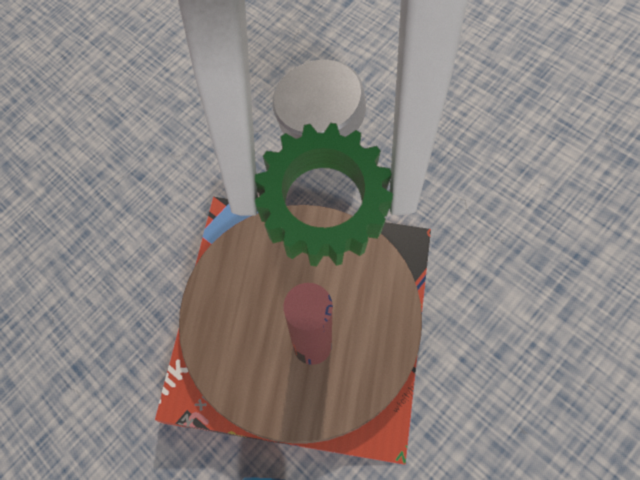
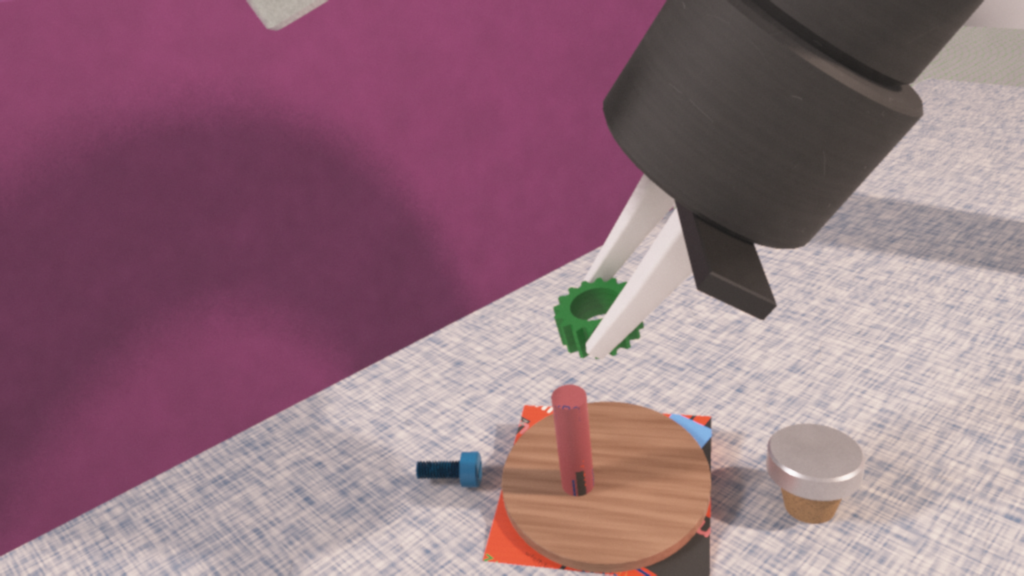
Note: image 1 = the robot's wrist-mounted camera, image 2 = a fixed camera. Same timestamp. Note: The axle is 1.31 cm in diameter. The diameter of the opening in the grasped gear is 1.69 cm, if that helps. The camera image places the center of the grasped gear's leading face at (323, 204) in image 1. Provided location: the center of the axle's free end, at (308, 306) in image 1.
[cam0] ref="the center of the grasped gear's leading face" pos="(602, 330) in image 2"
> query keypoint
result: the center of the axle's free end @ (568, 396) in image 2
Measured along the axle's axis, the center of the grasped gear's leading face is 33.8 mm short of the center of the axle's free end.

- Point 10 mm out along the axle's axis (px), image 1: (306, 295)
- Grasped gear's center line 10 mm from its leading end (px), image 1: (323, 189)
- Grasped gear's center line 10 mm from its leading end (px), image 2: (595, 307)
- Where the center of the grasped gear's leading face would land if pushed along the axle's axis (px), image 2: (607, 402)
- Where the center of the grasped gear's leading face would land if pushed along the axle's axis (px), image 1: (324, 257)

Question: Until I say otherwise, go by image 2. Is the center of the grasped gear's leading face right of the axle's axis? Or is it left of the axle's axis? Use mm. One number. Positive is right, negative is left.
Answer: 13.7

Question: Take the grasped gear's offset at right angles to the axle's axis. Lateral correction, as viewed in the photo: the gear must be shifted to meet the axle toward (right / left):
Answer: Left

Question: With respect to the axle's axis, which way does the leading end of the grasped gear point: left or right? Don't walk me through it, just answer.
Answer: Right

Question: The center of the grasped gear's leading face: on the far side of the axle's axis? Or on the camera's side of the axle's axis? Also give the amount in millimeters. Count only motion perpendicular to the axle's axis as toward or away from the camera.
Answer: Camera's side, 4.6 mm

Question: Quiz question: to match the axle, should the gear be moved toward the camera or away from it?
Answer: Away from it
